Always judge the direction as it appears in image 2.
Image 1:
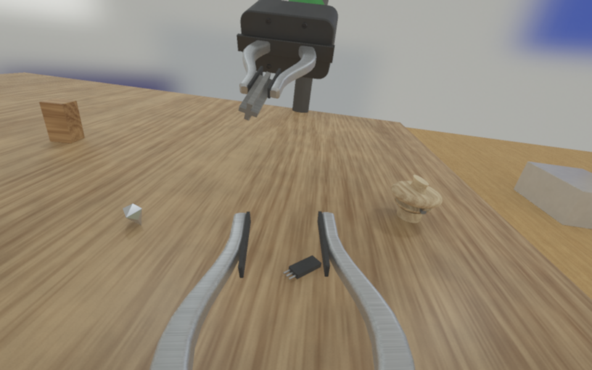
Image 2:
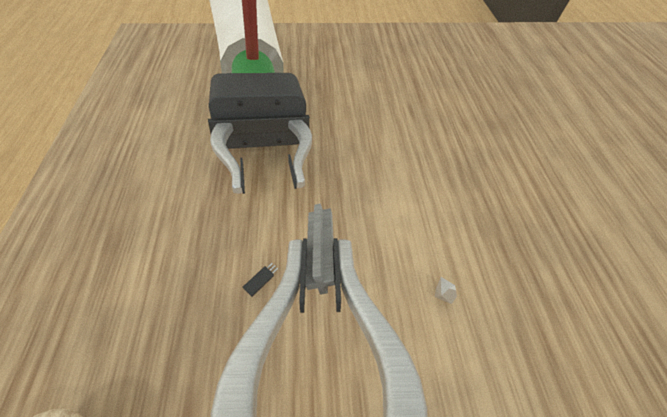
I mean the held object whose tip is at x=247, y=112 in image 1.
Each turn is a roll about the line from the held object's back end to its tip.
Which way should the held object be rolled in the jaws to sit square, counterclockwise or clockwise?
clockwise
